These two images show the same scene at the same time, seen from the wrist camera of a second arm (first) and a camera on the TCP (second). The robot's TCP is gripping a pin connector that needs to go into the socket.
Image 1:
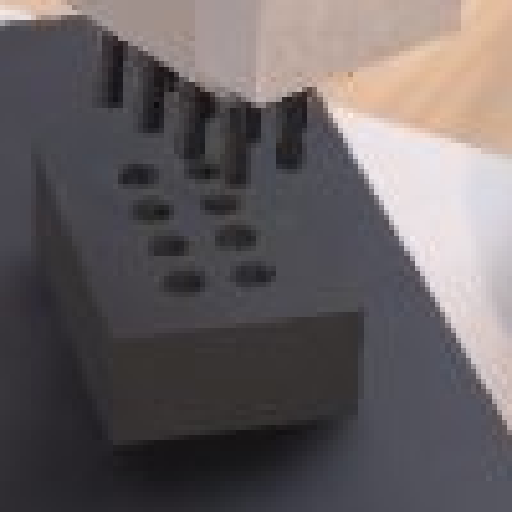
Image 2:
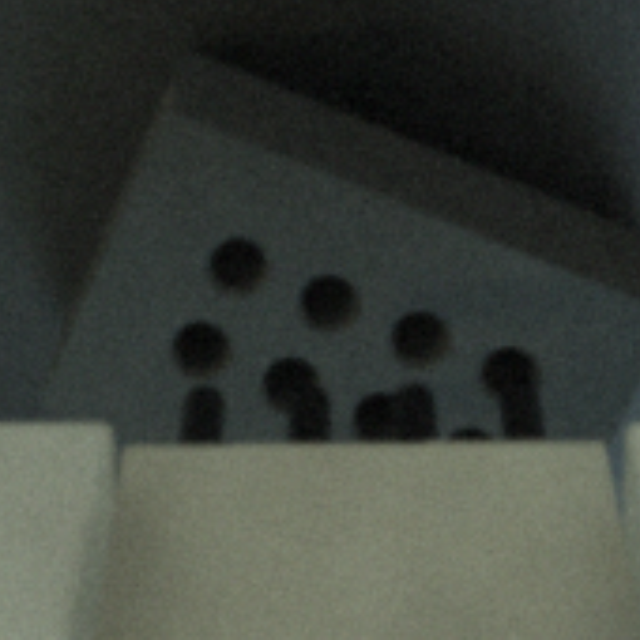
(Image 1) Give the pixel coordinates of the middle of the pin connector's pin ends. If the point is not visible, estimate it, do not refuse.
(197, 133)
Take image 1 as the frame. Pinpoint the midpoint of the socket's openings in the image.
(192, 223)
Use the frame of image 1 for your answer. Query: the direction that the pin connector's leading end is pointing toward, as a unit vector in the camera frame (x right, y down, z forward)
[-0.07, 0.94, 0.32]
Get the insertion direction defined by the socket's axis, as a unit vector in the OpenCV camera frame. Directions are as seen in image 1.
[-0.04, 0.92, 0.38]
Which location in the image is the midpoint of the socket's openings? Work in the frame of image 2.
(354, 361)
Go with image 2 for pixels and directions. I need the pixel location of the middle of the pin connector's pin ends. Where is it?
(362, 446)
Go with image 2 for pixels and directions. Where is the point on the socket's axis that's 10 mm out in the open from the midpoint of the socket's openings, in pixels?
(351, 468)
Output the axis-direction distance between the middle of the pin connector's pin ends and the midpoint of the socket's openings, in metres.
0.0071
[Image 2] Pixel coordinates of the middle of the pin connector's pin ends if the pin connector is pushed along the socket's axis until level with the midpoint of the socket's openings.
(364, 373)
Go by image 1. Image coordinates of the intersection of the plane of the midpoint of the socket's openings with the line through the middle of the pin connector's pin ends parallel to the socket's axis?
(195, 218)
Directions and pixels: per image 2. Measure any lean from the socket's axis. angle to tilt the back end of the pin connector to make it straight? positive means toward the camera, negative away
+3°
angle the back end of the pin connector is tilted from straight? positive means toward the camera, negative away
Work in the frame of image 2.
-3°
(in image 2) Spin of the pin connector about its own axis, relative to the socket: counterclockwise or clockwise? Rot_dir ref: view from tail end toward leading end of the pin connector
counterclockwise
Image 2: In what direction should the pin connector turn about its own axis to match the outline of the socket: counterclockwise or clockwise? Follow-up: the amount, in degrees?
23° clockwise
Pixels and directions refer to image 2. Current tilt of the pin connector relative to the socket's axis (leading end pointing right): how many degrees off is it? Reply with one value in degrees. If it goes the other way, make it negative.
-2
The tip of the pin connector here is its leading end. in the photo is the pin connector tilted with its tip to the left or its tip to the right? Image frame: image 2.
left
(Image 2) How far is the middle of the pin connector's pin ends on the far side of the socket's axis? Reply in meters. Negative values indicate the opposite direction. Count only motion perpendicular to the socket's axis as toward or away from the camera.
0.0006
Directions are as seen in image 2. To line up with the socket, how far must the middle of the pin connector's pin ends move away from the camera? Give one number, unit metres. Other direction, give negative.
-0.0006
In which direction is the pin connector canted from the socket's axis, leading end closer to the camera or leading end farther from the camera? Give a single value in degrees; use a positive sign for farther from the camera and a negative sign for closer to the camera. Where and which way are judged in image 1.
-3
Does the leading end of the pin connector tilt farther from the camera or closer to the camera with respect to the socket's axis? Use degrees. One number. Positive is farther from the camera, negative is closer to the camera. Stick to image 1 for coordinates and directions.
-3
